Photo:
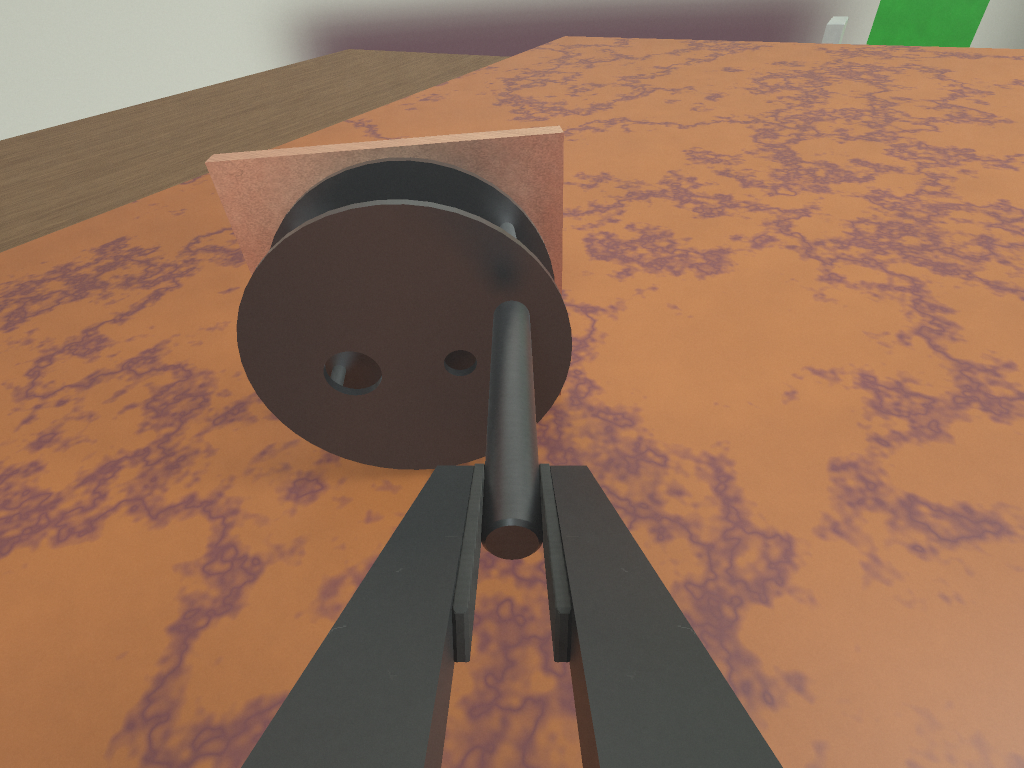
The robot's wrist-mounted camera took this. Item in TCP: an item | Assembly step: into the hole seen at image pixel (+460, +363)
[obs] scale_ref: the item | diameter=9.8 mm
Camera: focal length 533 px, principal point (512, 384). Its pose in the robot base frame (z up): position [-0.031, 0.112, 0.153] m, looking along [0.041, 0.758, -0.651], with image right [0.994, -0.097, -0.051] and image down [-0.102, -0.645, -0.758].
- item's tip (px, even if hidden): (511, 315)
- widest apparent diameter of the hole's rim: 33 px
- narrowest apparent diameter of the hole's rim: 26 px
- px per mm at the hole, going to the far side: 2.5
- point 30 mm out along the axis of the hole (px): (463, 432)
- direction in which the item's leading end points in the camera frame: [0.00, -0.58, 0.81]
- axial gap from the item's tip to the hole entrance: 10.3 mm
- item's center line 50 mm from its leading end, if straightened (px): (535, 453)
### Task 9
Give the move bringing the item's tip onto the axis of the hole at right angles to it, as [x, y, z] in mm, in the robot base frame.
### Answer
[-16.1, 0.0, -22.4]
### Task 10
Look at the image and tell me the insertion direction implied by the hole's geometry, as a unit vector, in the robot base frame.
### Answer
[0.00, 1.00, 0.00]
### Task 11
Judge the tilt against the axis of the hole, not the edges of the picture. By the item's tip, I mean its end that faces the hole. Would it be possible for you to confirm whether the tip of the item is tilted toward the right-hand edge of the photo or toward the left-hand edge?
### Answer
It is tilted toward the right-hand edge.
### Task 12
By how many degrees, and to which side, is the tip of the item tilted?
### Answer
5° to the right
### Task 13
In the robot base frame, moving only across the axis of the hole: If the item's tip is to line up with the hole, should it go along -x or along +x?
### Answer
-x
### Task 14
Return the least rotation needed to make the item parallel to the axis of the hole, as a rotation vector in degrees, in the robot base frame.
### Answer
[5, 0, 5]
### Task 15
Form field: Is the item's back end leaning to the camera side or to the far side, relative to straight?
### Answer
The back end leans 5° to the camera side.
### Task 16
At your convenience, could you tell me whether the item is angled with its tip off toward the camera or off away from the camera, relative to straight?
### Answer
Away
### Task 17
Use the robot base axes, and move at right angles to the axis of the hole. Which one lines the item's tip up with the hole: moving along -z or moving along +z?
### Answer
-z
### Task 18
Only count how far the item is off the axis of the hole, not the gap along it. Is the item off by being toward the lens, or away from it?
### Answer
Toward the lens, 22.5 mm.
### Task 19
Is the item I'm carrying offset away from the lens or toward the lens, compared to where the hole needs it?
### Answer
It's offset toward the lens.
